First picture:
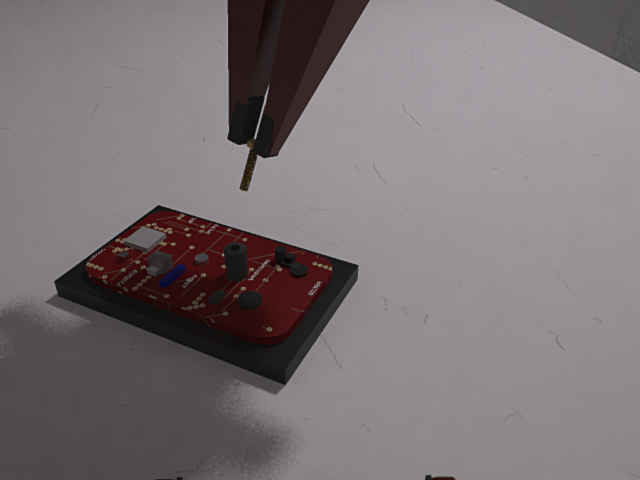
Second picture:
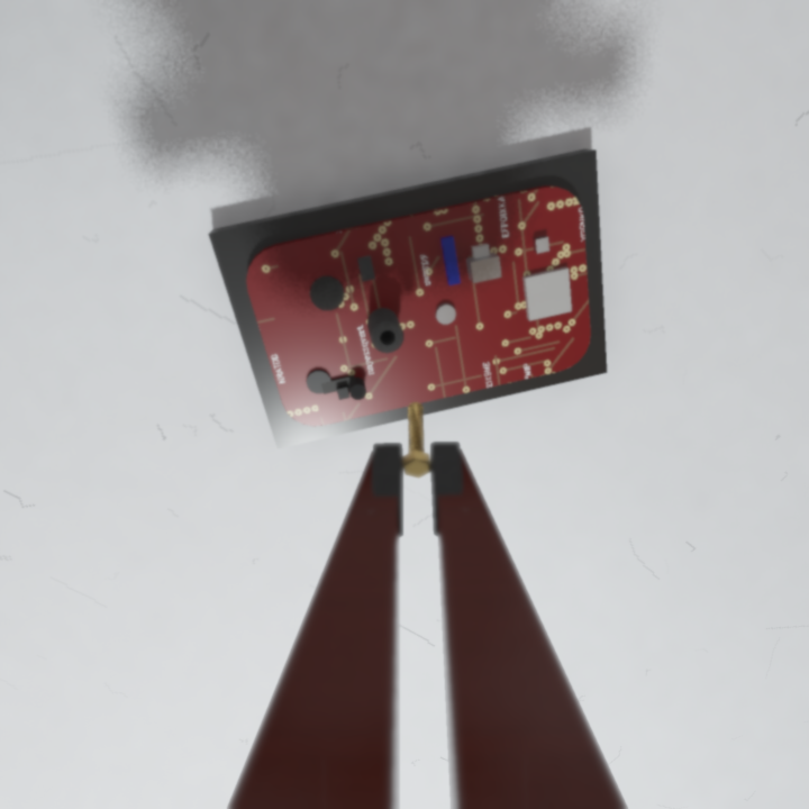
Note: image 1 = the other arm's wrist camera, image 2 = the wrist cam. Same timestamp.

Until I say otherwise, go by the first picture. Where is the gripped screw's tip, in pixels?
(243, 189)
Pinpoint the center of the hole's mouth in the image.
(235, 247)
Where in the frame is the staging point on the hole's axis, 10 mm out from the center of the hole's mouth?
(233, 221)
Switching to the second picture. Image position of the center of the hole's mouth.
(387, 337)
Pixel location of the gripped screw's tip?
(415, 407)
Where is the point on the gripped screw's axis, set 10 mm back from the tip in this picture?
(416, 443)
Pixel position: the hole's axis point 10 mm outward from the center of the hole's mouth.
(393, 353)
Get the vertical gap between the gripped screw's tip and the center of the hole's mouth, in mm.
15.7
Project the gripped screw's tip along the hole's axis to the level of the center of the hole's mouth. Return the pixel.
(405, 377)
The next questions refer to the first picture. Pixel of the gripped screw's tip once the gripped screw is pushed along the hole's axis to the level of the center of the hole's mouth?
(246, 230)
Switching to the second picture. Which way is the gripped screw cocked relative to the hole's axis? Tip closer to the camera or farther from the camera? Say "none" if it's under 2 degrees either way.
Closer
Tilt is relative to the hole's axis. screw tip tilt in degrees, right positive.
12.0
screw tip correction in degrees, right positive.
-12.0
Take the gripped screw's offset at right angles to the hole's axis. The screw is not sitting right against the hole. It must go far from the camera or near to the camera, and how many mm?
Near to the camera, by 10.0 mm.
